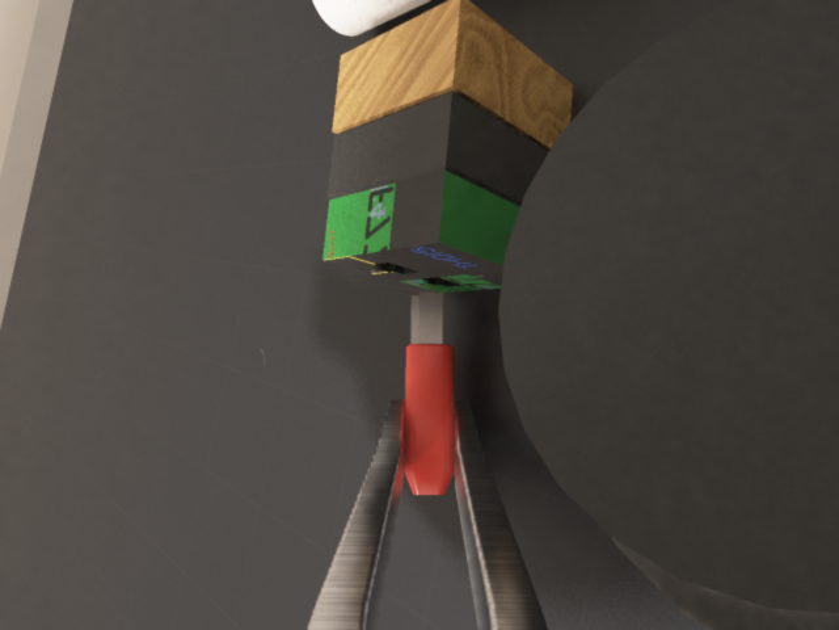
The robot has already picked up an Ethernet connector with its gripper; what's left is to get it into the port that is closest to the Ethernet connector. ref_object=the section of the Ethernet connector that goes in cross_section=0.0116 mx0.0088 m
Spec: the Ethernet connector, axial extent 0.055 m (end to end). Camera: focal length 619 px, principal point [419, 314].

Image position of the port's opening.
[443, 282]
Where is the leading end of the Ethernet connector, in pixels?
[430, 296]
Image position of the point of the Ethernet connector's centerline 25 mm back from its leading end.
[429, 382]
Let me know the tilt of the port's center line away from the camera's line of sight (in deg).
79
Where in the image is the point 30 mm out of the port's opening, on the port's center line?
[433, 389]
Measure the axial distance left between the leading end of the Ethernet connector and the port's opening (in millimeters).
3.5
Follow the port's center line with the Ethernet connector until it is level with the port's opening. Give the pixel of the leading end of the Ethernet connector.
[431, 284]
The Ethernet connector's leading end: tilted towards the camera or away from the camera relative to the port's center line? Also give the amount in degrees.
4° away
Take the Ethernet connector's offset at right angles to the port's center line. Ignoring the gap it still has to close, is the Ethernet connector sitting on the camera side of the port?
No
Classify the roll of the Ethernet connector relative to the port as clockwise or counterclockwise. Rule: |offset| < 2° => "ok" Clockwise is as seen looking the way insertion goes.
clockwise
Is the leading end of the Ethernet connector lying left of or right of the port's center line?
left
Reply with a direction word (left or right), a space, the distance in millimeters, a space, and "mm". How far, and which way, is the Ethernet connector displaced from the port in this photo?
left 3.2 mm
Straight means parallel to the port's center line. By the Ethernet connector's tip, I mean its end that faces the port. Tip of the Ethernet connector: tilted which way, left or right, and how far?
5° to the left
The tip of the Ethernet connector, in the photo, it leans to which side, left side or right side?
left
